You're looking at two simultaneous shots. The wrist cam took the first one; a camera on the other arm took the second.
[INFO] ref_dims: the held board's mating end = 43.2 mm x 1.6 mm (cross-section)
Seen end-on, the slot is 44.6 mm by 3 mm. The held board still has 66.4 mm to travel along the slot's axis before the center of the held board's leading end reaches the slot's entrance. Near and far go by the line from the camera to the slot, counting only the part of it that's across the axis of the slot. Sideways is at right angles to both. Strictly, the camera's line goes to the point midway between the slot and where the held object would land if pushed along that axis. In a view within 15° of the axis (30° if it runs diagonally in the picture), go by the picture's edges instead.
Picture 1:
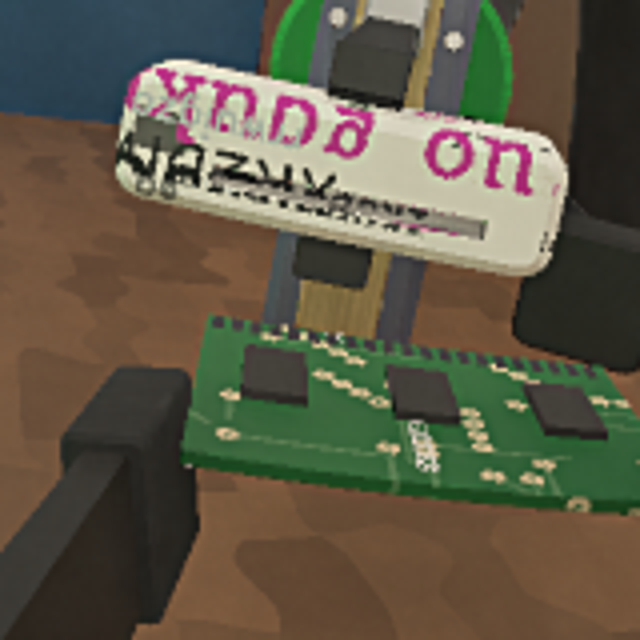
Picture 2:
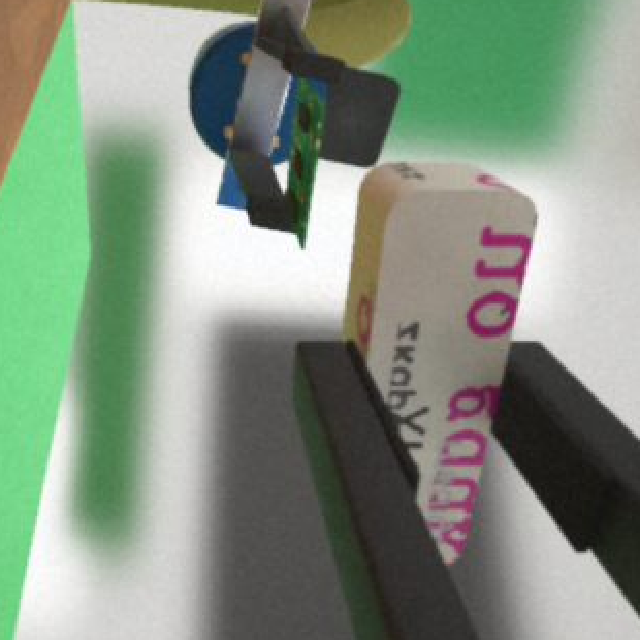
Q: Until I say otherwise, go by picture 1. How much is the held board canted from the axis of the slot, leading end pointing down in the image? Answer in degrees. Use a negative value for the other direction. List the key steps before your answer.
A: Leading end at (407, 350)
30 mm back along its center line: (441, 471)
If it were straight, that would be at (398, 460)
The difference has a component of 11.6 px down in the image
At about 10.63 px/mm, that's 11.6 / 10.63 = 1.1 mm
Its back end leans asin(1.1 / 30) = 2° that way, so its leading end points up in the image
Answer: -2
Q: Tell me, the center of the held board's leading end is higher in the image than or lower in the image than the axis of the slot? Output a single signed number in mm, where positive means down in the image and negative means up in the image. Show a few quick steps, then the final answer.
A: Leading end at (407, 350), slot at (347, 203)
Gap along the axis ≈ 66.4 mm
Pushed straight in, it lands at (418, 221)
Its miss has a component of 17.2 px down in the image
Scale that way ≈ 6.08 px/mm
Offset = 17.2 / 6.08 = 2.8 mm
Answer: 2.8
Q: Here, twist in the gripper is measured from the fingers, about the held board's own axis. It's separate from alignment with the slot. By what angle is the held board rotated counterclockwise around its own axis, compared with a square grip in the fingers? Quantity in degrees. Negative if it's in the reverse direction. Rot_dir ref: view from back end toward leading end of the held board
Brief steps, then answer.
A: Across its leading end, its midline runs from (209, 320) to (597, 372)
Square in the fingers, that would run from (208, 354) to (601, 340)
So it's rolled about 10° clockwise
Answer: -10
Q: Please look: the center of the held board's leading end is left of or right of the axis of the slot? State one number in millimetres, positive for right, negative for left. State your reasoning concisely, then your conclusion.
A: Leading end at (407, 350), slot at (347, 203)
Gap along the axis ≈ 66.4 mm
Pushed straight in, it lands at (418, 221)
Its miss has a component of 70.5 px right
Scale that way ≈ 6.24 px/mm
Offset = 70.5 / 6.24 = 11.3 mm
Answer: 11.3
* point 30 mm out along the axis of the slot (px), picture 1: (331, 246)
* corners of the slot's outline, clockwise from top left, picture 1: (214, 165), (486, 222), (482, 239), (211, 182)
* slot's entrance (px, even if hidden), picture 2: (375, 336)
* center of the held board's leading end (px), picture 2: (312, 182)
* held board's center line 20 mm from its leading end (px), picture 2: (300, 157)
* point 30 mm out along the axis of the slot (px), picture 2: (339, 273)
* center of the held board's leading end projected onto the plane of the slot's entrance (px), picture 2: (379, 280)
